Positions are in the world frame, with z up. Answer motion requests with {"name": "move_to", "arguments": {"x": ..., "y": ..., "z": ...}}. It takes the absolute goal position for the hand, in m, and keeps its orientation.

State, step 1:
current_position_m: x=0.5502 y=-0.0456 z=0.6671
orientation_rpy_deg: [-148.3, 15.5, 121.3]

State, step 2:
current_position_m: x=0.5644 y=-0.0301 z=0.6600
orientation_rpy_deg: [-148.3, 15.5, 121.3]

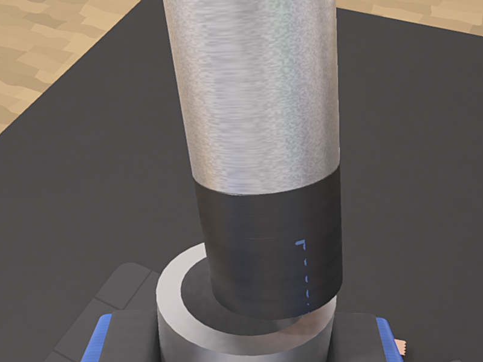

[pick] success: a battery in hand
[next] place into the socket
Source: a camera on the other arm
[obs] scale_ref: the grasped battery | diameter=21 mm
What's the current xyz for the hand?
x=0.5644 y=-0.0301 z=0.6600

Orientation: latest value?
[-148.3, 15.5, 121.3]
